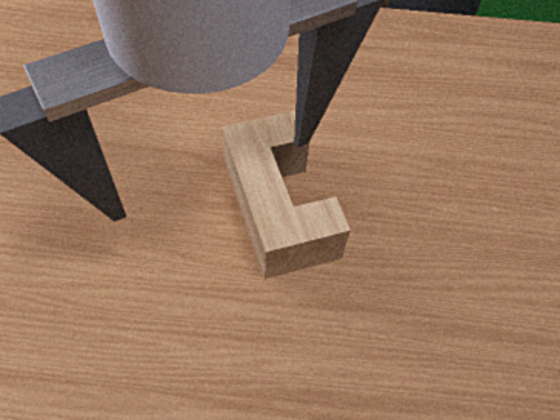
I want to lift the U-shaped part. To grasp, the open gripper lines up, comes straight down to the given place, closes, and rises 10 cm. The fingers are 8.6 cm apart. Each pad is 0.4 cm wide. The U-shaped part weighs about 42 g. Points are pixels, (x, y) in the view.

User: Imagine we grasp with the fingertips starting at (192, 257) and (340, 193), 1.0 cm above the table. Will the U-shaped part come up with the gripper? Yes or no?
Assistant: Yes
